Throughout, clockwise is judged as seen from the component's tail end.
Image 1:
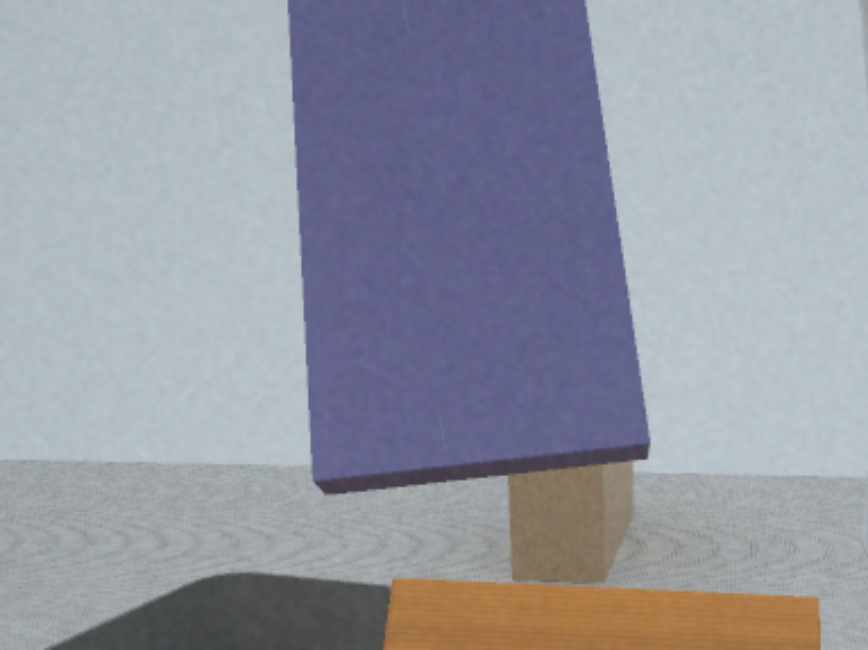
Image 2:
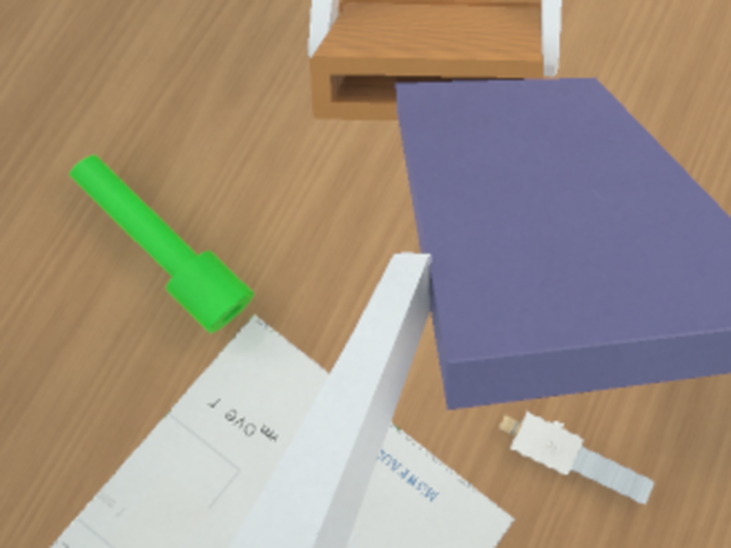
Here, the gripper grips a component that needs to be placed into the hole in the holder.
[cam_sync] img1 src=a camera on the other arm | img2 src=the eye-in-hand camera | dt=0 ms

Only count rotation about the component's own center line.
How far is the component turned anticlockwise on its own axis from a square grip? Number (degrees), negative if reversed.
1.4
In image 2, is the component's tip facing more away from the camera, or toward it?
Away
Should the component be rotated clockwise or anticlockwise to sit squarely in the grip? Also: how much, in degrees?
Clockwise, 1.4°
